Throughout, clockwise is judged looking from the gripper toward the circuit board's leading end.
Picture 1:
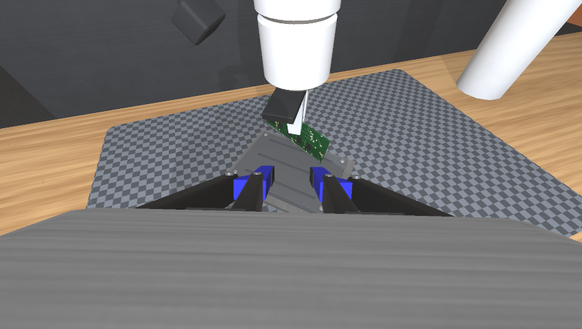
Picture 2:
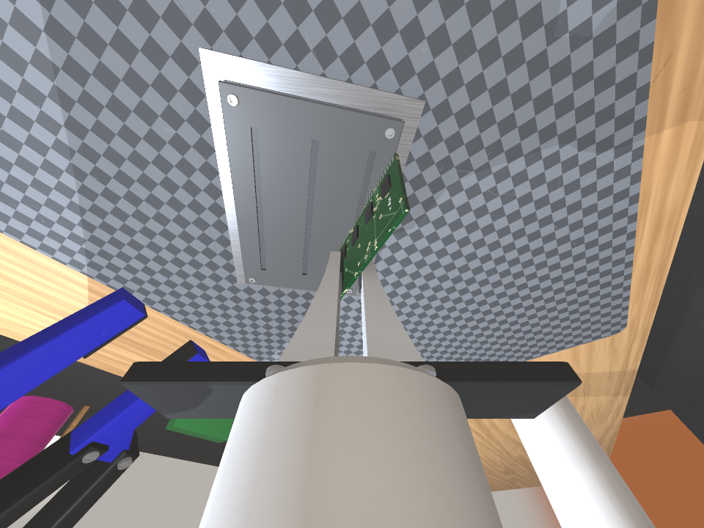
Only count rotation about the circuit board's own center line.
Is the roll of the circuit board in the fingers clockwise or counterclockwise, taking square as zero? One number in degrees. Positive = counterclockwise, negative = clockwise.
-25

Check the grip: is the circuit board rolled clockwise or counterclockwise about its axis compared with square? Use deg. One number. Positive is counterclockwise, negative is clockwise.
-25
